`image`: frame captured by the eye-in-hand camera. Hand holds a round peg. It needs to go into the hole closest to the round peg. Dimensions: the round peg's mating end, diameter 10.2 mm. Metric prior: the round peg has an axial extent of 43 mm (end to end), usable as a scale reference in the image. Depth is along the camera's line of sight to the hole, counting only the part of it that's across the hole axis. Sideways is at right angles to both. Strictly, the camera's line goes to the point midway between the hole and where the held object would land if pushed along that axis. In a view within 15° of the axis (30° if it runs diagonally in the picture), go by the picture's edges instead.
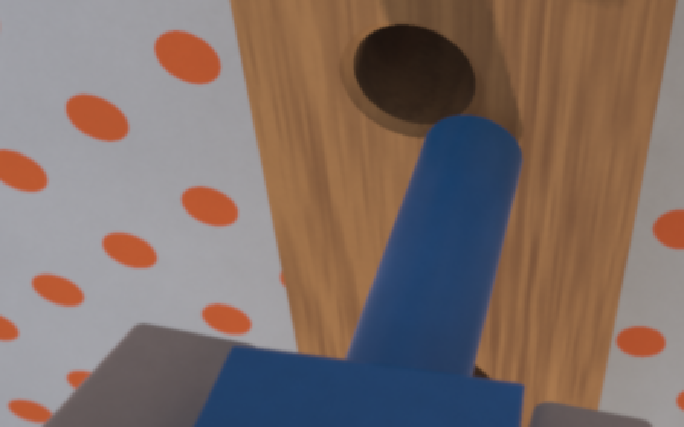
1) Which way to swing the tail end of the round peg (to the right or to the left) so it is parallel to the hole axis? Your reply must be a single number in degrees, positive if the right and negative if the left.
+1
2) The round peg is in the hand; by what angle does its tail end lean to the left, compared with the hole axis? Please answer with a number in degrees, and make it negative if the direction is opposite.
+1
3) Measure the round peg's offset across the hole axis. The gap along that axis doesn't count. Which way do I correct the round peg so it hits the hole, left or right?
left
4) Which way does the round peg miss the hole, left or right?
right
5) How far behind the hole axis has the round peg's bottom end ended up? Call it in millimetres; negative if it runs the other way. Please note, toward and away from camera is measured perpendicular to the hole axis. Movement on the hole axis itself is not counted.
+4
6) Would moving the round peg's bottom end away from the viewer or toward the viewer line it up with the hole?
Toward
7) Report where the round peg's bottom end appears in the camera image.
(473, 154)
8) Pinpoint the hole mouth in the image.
(412, 82)
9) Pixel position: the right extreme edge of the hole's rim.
(471, 102)
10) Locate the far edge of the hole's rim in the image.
(399, 126)
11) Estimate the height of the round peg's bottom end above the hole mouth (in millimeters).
2
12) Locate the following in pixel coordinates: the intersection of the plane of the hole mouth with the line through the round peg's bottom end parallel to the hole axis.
(477, 138)
